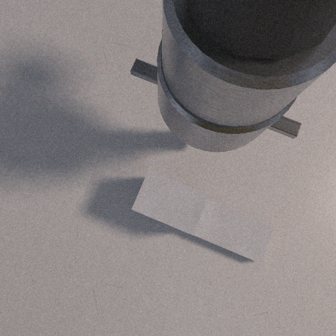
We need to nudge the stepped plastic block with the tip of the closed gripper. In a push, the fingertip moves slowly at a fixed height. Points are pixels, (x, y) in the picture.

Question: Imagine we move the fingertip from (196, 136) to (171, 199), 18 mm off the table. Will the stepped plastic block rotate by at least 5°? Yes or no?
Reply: Yes
